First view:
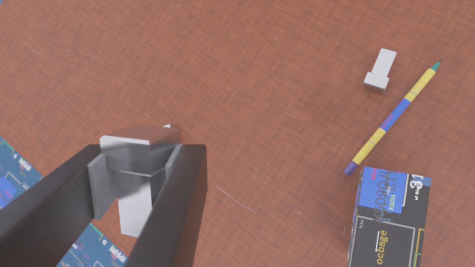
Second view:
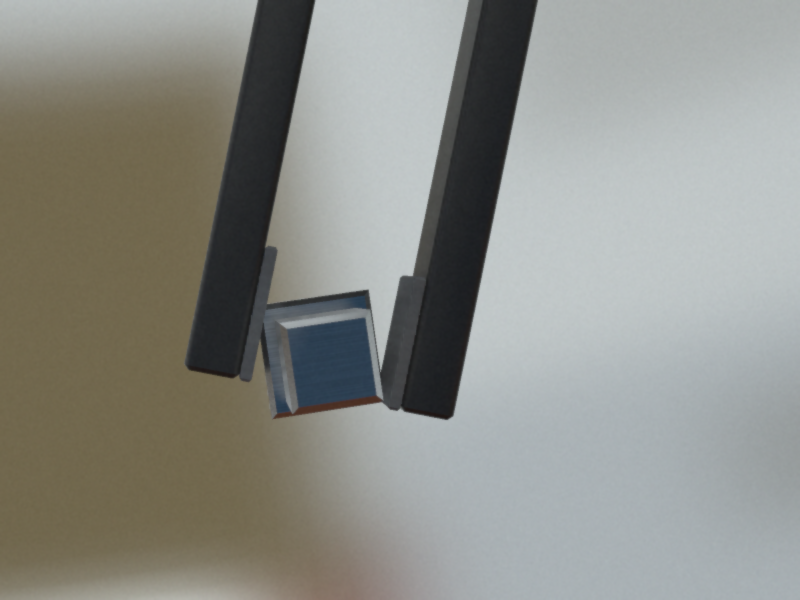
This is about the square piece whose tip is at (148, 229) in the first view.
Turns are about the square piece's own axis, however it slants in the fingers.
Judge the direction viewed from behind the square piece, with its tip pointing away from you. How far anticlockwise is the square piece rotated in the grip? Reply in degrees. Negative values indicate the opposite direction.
-19.7

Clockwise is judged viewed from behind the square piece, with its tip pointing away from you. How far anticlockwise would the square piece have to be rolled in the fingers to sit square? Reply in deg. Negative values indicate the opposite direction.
19.7
